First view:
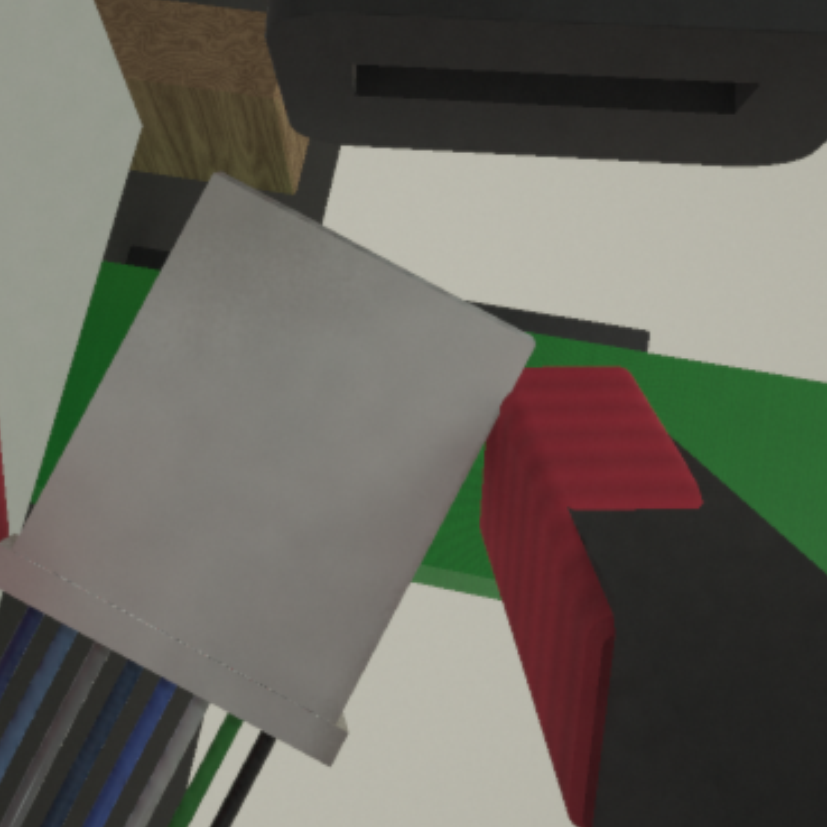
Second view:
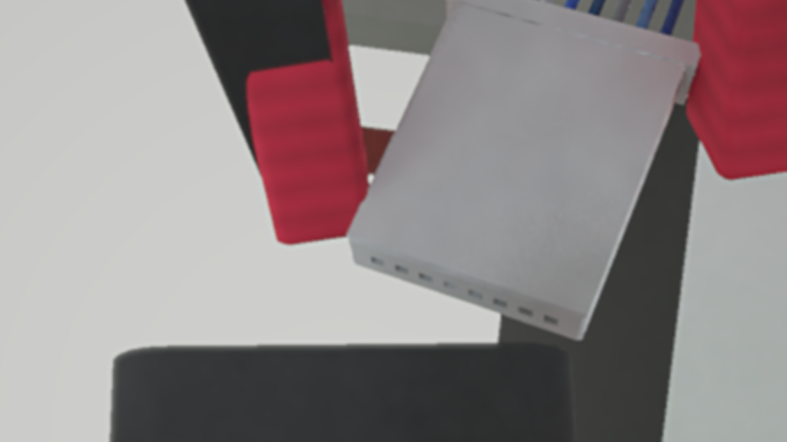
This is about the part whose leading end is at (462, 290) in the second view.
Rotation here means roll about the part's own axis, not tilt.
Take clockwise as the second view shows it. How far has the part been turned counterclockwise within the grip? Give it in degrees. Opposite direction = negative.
-1
